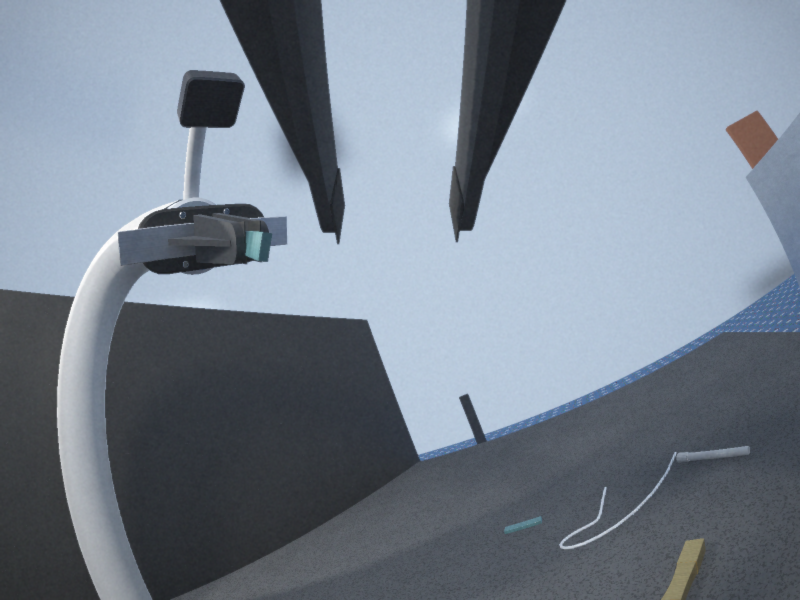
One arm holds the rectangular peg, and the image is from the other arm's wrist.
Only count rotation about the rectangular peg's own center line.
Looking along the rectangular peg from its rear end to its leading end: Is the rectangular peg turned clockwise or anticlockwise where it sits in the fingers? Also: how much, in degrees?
Anticlockwise, 12°

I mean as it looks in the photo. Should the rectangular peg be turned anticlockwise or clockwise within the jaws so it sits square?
Anticlockwise
